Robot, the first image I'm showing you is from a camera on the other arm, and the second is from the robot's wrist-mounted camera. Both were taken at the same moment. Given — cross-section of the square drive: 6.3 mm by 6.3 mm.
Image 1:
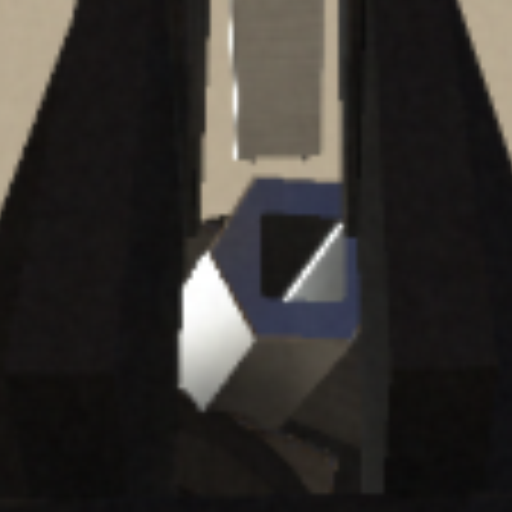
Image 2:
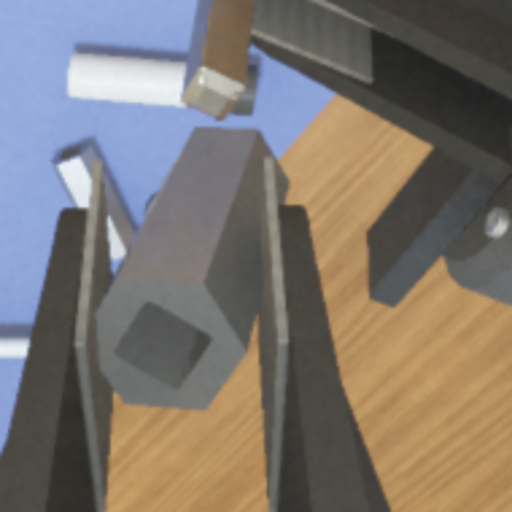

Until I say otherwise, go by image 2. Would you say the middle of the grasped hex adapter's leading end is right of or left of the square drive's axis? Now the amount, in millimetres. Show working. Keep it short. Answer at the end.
Leading end at (227, 178), square drive at (211, 101)
Gap along the axis ≈ 10.4 mm
Pushed straight on, it lands at (234, 123)
Its miss has a component of 25.4 px right
Scale that way ≈ 8.04 px/mm
Offset = 25.4 / 8.04 = 3.2 mm
Answer: 3.2 mm right

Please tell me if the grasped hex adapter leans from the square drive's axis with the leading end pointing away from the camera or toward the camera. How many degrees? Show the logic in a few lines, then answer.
Leading end at (227, 178)
30 mm back along its center line: (180, 299)
If it were straight, that would be at (204, 376)
The difference has a component of 60.8 px toward the camera
At about 6.71 px/mm, that's 60.8 / 6.71 = 9.1 mm
Its back end leans asin(9.1 / 30) = 18° that way, so its leading end points away from the camera
Answer: 18° away

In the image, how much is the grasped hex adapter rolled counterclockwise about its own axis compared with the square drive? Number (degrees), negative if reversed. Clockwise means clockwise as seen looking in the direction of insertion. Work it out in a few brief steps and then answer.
Across its leading end, its midline runs from (180, 150) to (274, 205)
Matched to the square drive, that would run from (180, 150) to (274, 205)
So it's rolled about 0°
Answer: 0

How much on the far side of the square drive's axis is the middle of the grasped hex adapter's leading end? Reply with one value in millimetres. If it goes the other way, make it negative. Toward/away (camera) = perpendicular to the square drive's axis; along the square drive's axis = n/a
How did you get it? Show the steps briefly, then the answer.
Image 2: leading end at (227, 178), square drive at (211, 101)
Image 1: leading end at (302, 256), square drive at (277, 133)
Let g be the gap along the axis, d the offset away from image 2's camera, and s the offset to the right in image 2
s ≈ 3.2 mm
In image 2 it looks 8.7 mm out along the axis: 0.61 g + 0.8 d - 0.02 s = 8.7
In image 1 it looks 1.8 mm across the axis (right is positive): 0.94 d - 0.34 s = 1.8
Solving: g = 10.3 mm, d = 3.1 mm
Answer: 3.1

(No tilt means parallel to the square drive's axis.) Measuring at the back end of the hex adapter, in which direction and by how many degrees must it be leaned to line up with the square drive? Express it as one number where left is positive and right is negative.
-6°

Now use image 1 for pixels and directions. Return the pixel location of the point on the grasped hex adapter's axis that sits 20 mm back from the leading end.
(243, 339)

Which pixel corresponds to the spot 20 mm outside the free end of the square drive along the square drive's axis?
(279, 279)

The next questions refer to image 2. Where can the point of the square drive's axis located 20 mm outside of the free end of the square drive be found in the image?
(195, 211)

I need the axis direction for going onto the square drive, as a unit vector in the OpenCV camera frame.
[0.10, -0.70, 0.71]

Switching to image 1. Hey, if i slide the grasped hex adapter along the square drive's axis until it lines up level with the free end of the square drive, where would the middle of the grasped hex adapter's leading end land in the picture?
(302, 178)

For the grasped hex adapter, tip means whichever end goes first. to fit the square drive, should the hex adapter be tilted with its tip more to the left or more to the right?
left

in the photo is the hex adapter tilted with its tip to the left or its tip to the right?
right
